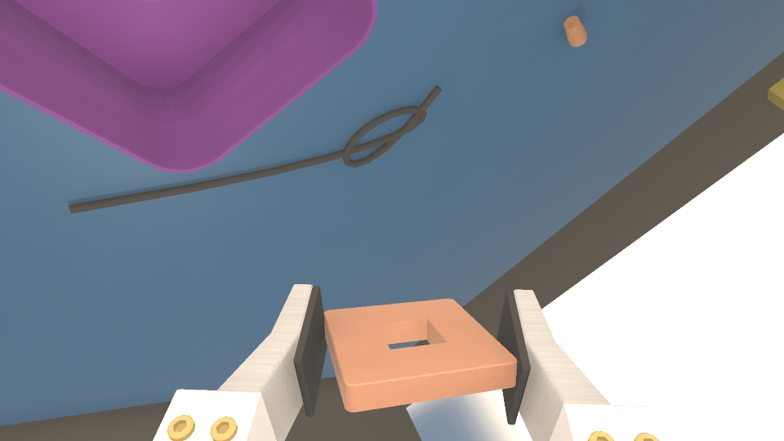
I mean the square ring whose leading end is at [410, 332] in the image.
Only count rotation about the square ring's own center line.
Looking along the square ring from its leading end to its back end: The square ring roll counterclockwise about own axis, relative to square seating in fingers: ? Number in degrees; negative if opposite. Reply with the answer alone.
+18.0
